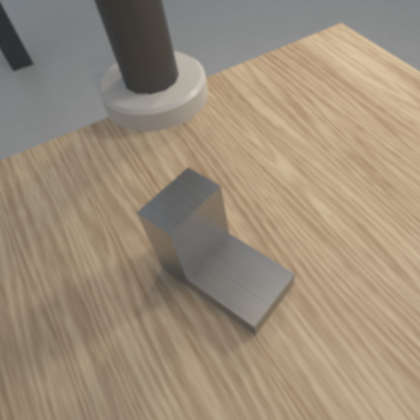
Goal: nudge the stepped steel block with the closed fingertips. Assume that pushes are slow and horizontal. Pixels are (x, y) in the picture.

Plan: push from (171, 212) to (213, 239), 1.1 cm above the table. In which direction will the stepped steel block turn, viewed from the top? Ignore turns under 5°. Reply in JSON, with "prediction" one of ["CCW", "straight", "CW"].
{"prediction": "CW"}
